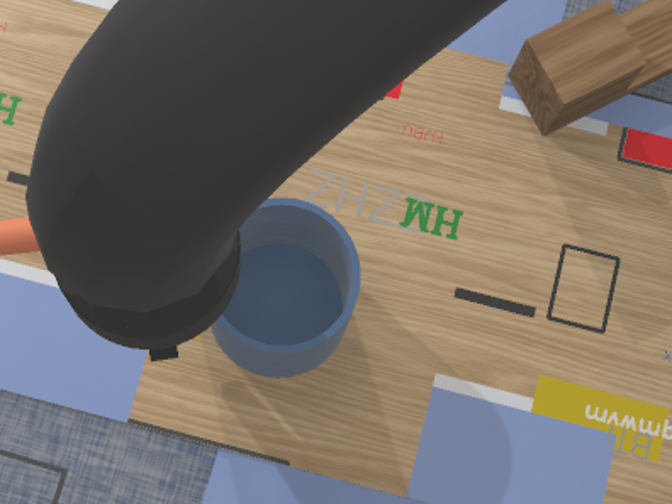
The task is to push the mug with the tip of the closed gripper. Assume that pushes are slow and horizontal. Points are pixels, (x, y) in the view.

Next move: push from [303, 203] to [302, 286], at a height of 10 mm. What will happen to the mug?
It slides, and turns clockwise by about 35° (seen from above).
